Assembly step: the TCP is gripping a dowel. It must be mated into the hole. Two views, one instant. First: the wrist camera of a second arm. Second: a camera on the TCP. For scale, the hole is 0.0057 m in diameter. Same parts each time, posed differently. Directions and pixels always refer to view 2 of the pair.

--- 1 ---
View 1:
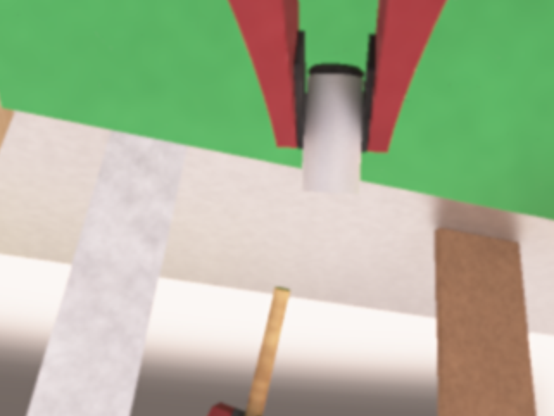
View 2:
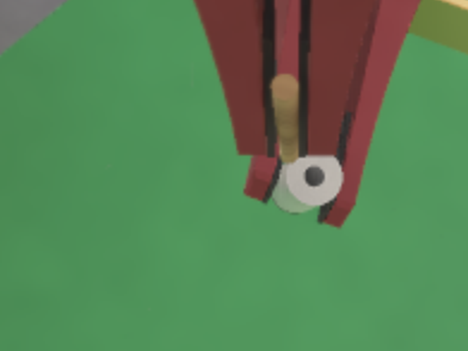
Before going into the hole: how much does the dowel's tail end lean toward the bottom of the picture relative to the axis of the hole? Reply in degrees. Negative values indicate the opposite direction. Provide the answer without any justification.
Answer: -2
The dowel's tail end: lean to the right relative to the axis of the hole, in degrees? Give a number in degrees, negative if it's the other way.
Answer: -10
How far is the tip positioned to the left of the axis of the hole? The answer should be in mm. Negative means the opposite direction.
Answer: 11.0

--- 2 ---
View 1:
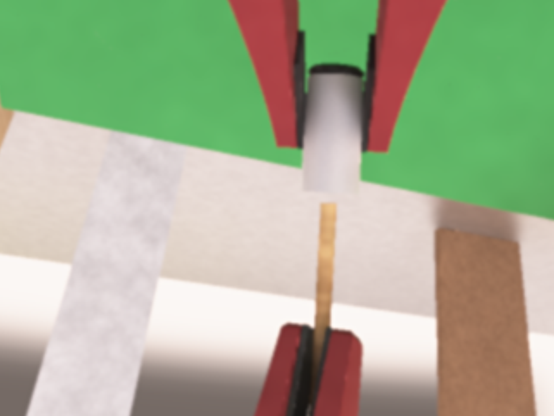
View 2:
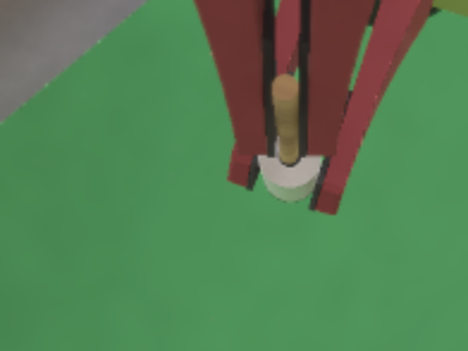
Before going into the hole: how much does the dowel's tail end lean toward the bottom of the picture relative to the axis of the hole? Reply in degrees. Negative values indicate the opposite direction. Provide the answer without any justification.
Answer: 0
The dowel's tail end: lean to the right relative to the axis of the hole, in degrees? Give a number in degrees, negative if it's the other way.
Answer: 0
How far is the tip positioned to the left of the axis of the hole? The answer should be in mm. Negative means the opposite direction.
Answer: 0.2

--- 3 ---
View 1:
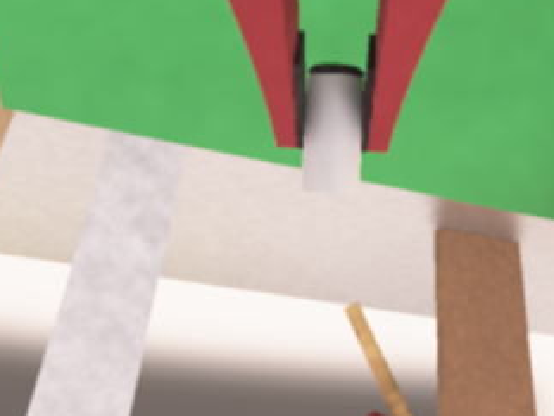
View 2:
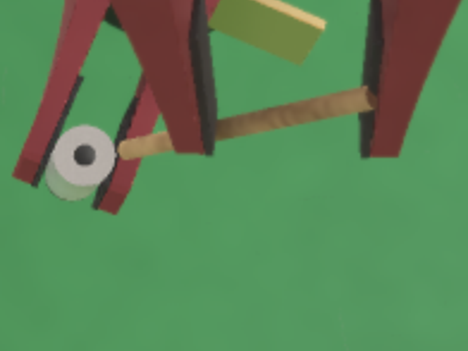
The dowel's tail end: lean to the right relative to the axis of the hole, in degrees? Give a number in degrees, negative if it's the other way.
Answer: 31
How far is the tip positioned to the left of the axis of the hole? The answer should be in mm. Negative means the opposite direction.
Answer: -6.3

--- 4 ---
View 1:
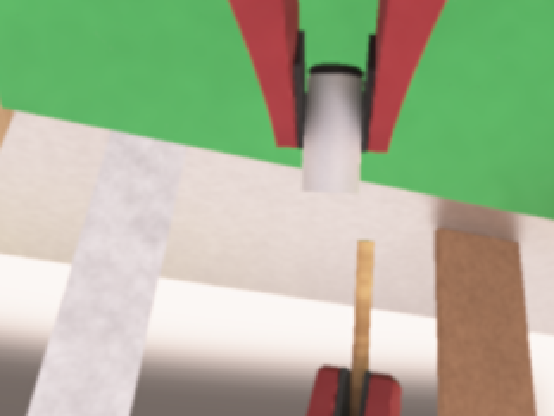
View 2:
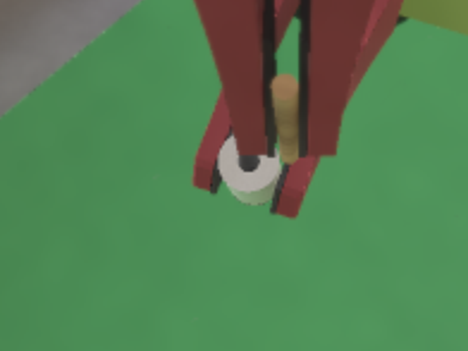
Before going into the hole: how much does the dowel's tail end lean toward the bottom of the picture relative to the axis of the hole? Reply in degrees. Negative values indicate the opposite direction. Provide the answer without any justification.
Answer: 0
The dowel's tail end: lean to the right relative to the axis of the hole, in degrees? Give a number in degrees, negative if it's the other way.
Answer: 0
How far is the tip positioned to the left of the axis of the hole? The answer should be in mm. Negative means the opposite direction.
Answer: -10.5

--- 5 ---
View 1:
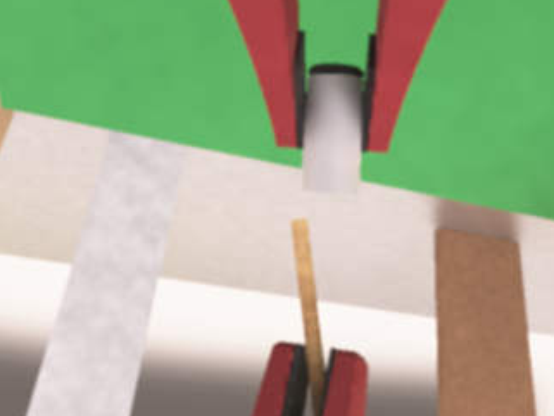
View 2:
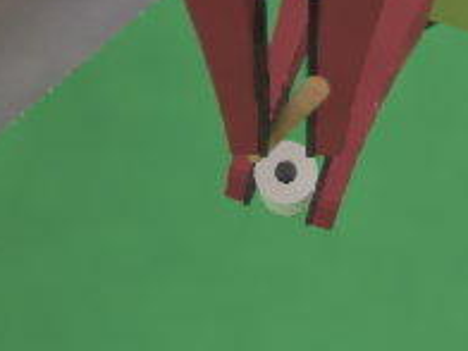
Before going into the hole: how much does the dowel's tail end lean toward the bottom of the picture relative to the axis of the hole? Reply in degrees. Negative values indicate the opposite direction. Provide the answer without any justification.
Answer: 0
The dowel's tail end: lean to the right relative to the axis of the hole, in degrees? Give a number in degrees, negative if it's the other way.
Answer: 11
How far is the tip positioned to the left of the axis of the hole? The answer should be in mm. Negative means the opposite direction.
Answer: 7.1

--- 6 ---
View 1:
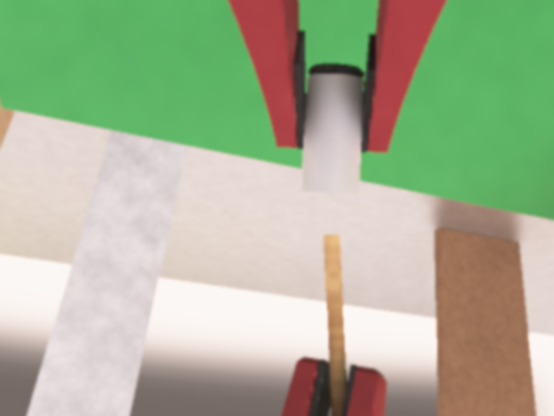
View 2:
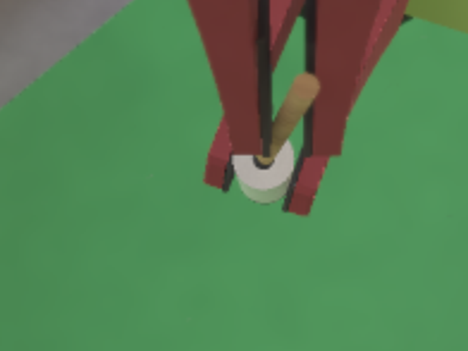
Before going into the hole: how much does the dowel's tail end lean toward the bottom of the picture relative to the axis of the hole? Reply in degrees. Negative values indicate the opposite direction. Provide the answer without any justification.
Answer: 0
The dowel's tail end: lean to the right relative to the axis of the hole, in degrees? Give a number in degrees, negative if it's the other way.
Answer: 6
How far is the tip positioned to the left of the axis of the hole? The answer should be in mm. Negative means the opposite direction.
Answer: -0.8
